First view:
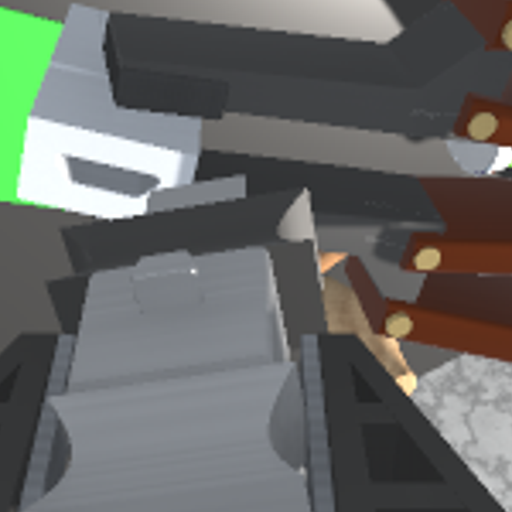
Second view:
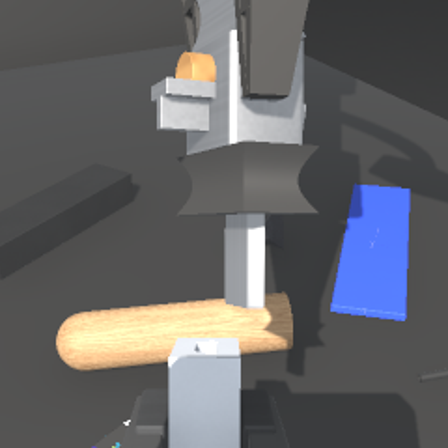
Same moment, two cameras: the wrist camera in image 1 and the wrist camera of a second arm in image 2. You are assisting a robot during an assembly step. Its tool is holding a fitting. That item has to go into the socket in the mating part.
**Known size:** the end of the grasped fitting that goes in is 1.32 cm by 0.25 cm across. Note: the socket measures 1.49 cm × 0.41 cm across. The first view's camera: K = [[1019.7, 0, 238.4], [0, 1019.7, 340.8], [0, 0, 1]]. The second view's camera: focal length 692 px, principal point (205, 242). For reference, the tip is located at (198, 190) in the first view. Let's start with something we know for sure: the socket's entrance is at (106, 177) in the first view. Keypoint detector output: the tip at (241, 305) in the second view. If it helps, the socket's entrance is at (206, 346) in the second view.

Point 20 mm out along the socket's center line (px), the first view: (90, 252)
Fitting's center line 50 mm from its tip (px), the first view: (182, 448)
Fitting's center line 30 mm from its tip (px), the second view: (242, 142)
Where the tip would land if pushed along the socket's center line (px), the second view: (240, 358)
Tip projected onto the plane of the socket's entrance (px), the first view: (200, 156)
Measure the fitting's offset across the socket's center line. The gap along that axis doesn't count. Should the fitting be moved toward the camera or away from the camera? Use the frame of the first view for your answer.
away from the camera
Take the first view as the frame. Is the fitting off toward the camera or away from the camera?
toward the camera
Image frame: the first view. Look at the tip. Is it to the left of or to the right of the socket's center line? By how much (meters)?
Right, 0.0128 m
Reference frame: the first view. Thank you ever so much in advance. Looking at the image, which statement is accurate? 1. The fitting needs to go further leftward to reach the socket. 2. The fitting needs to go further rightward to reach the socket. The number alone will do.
1
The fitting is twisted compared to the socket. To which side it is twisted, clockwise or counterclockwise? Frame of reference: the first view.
Counterclockwise
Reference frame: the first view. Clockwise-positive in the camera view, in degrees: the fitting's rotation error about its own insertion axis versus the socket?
-26°
